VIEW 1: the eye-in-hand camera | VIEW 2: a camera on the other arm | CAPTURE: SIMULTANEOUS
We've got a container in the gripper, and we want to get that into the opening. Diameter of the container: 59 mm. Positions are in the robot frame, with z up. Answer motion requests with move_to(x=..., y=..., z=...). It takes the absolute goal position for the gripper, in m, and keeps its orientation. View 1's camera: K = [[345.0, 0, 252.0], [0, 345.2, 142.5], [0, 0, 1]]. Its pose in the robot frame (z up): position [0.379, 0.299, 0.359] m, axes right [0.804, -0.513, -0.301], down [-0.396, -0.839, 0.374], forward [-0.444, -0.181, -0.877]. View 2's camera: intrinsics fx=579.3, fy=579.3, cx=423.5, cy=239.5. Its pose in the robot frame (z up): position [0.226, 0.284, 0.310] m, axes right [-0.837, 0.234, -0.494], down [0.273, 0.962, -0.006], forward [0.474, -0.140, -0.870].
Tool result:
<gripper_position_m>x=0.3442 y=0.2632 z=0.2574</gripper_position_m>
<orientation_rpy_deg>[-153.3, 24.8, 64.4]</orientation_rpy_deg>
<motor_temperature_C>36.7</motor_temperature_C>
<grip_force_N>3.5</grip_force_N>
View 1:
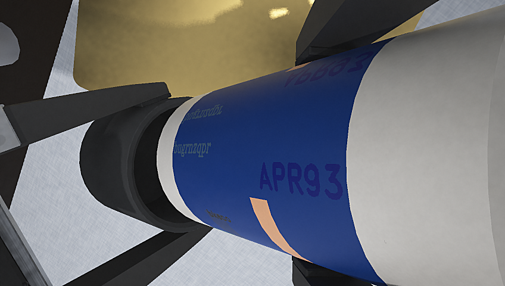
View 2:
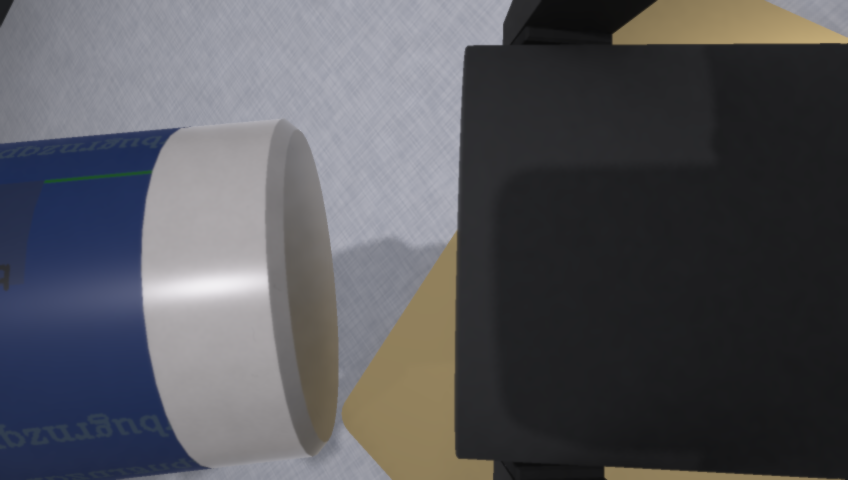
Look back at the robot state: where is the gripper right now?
x=0.3442 y=0.2632 z=0.2574
